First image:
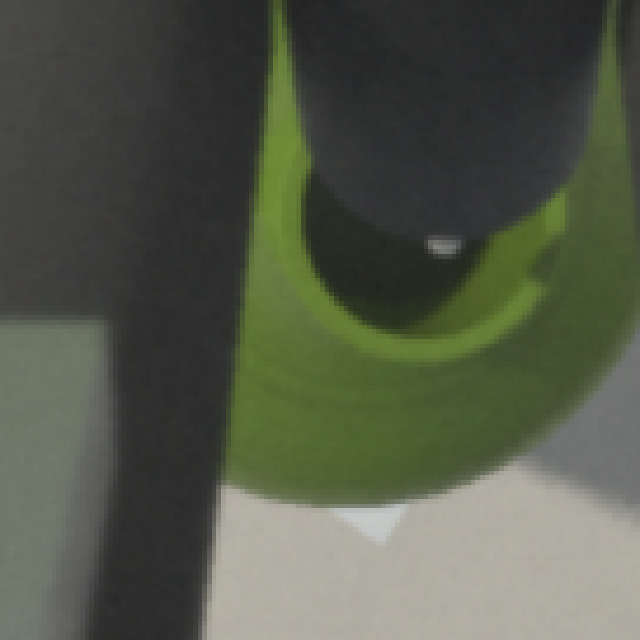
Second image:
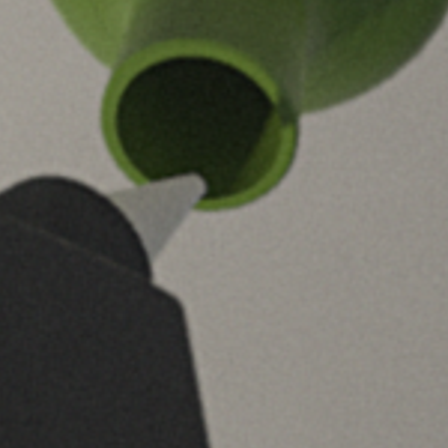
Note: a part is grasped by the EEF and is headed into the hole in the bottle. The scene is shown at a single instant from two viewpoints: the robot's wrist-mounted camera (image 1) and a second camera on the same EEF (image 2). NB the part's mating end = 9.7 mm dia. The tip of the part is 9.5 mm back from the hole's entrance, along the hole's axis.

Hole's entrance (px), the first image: (424, 212)
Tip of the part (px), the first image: (445, 237)
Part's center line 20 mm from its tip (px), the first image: (445, 124)
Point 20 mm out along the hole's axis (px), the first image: (463, 235)
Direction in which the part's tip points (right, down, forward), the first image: [0.00, 0.48, 0.88]
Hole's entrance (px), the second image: (196, 128)
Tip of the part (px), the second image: (194, 185)
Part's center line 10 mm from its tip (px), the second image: (145, 217)
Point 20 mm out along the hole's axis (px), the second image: (172, 244)
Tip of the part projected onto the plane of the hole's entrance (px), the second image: (204, 134)
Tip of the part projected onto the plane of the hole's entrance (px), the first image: (427, 226)

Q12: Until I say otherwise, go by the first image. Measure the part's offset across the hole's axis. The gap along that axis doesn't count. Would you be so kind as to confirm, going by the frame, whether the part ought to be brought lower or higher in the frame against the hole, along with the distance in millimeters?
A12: Higher, 1 mm

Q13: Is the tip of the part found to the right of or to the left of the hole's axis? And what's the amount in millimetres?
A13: 0 mm

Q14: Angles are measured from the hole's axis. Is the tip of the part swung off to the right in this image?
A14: Yes.

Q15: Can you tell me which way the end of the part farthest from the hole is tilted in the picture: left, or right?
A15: Left

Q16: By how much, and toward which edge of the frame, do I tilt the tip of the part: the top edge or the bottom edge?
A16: 21° toward the top edge
